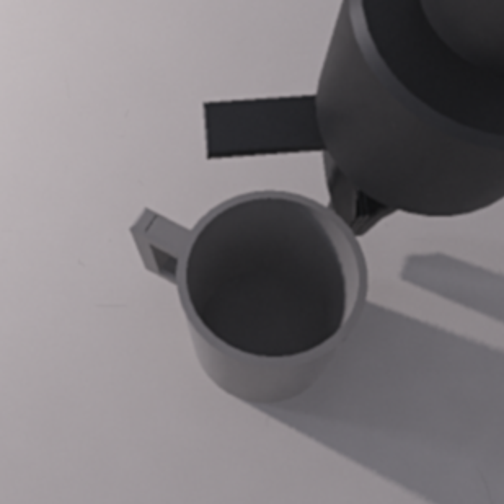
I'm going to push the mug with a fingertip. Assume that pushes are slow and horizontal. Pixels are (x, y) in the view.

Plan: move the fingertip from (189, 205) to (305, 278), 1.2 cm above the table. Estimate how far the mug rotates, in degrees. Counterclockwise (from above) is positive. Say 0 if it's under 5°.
-46
